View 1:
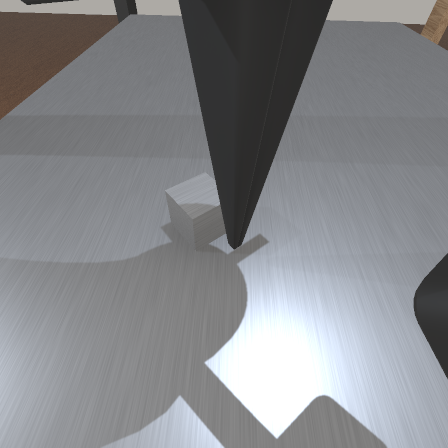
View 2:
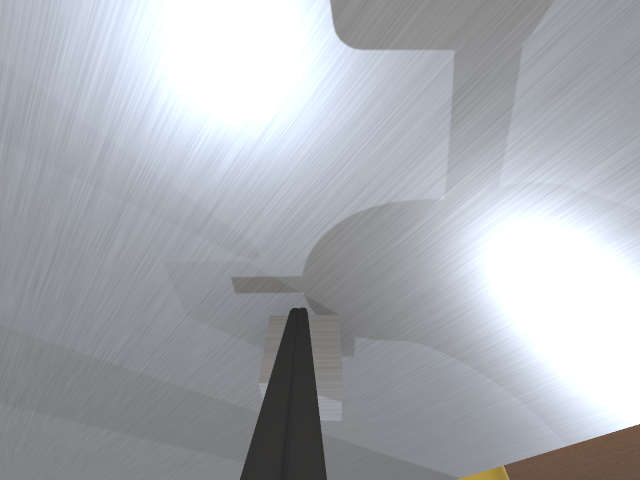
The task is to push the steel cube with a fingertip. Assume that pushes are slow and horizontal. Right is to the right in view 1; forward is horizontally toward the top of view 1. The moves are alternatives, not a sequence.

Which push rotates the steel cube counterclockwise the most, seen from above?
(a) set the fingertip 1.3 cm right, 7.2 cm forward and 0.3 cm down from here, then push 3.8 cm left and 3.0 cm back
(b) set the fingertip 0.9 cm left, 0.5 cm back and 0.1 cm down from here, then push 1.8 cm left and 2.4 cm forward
(a)

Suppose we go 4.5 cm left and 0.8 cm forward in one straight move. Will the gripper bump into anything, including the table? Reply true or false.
true

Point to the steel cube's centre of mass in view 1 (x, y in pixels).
[200, 211]

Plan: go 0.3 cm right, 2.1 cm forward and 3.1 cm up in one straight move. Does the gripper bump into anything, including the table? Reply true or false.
false

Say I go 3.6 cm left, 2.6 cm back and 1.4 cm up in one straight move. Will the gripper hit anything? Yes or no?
No

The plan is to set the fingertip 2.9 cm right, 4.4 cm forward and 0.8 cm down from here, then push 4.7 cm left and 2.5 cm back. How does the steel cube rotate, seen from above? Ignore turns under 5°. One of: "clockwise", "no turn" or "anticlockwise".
clockwise

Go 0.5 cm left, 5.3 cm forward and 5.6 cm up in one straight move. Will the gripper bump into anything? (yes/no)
no

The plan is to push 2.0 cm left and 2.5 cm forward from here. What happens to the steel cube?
It slides along with almost no turn.

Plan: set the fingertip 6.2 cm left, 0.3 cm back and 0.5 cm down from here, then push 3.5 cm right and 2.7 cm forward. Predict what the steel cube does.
It slides along with almost no turn.
